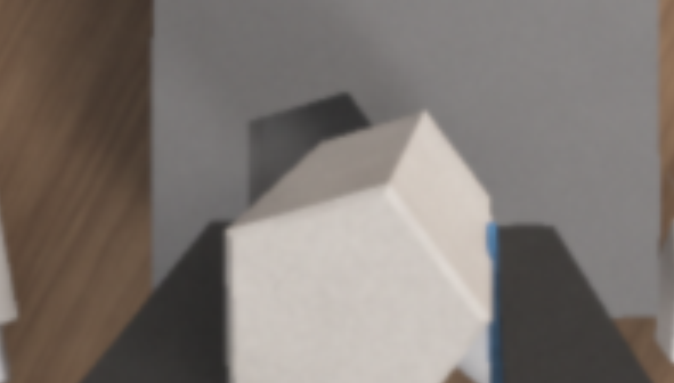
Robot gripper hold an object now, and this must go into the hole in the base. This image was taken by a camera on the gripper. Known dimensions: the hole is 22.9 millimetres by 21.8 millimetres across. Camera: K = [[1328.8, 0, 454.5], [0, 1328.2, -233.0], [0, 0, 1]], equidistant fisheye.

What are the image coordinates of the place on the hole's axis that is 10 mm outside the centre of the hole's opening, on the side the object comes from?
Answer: [311, 182]
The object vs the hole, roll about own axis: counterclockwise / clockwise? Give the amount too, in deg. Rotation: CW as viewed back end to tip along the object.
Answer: 0°
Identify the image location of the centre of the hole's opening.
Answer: [319, 175]
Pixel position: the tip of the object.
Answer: [396, 197]
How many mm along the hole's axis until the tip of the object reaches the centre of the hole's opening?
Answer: Hard to tell from nearly end-on: probably 2 to 21 mm. A side view would help.
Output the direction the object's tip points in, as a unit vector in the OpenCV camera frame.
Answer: [0.02, 0.16, 0.99]
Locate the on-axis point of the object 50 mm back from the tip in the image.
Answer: [359, 281]
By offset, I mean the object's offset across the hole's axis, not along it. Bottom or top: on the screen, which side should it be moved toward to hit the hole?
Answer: top
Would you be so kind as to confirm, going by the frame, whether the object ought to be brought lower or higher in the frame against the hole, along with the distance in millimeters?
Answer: Higher, 2 mm
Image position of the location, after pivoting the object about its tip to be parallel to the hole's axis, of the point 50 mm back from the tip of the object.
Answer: [372, 254]
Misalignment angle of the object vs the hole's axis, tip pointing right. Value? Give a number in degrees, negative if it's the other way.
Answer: 1
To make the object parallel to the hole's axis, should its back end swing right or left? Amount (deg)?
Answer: Right, 1°
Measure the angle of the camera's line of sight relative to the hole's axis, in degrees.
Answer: 8°
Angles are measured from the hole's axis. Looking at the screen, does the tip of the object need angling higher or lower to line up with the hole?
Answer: Lower
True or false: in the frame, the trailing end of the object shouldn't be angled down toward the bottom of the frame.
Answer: True
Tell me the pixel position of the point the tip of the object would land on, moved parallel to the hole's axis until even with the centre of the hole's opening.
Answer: [398, 191]
